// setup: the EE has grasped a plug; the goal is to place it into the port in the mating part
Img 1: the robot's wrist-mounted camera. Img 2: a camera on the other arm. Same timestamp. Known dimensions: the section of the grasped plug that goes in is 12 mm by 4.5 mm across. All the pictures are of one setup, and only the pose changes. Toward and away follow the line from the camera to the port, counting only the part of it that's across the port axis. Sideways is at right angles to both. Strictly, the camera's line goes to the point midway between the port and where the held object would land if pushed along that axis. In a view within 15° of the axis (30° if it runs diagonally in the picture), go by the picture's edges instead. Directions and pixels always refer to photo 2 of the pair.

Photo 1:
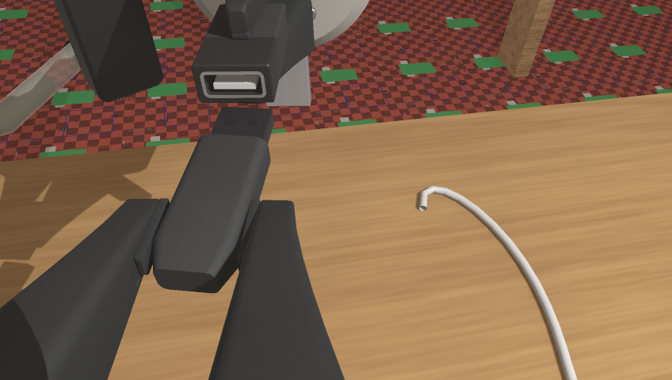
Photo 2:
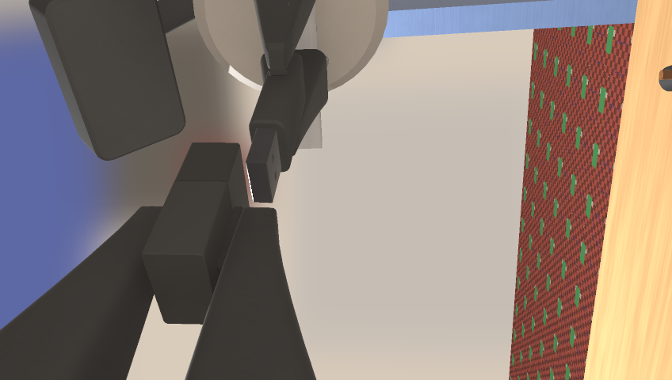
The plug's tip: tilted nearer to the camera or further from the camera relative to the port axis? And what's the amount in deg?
Further, 6°
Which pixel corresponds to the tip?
(259, 183)

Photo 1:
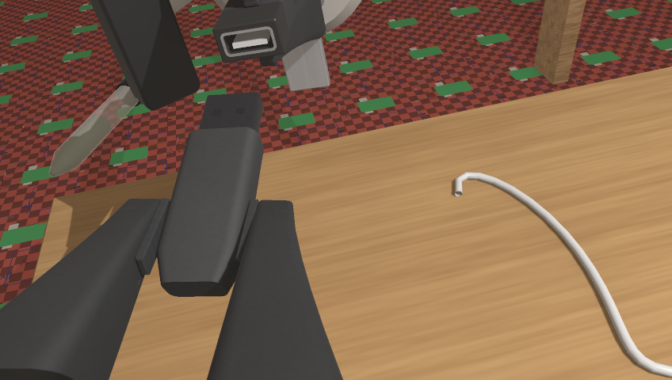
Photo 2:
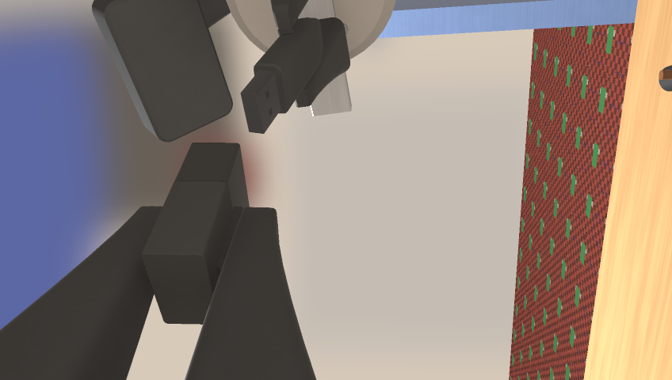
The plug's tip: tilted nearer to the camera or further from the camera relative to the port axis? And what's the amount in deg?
Further, 9°
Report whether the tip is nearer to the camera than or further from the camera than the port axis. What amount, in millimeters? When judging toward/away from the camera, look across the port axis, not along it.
Further, 0.6 mm
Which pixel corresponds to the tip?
(252, 114)
